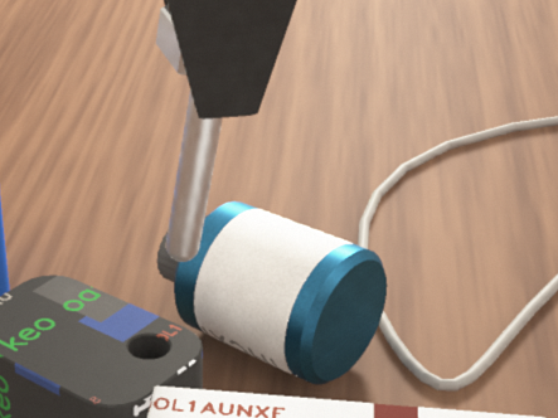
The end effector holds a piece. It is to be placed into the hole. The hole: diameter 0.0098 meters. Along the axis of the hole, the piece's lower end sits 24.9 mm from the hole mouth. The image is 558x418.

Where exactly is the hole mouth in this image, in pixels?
[149, 346]
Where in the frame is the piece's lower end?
[180, 257]
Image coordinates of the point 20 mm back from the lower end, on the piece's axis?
[193, 182]
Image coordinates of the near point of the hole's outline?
[149, 358]
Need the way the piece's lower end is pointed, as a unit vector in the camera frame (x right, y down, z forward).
[-0.04, 0.76, 0.65]
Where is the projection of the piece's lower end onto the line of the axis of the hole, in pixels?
[146, 253]
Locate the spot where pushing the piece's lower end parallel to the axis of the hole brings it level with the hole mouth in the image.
[181, 350]
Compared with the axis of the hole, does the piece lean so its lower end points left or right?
left
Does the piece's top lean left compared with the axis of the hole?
no
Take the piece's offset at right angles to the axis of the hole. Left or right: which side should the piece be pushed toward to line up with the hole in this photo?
left
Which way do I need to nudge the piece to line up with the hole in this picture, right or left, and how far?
Left, 7.3 mm
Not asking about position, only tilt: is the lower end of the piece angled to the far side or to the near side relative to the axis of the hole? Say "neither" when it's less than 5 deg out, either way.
far side
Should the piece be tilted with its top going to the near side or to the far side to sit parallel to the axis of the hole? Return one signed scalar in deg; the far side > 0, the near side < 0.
+7
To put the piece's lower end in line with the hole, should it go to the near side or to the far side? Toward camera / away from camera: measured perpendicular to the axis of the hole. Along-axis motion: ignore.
far side
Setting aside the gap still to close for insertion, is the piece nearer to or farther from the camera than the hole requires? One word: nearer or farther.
nearer
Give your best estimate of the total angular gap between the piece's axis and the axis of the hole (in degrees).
10
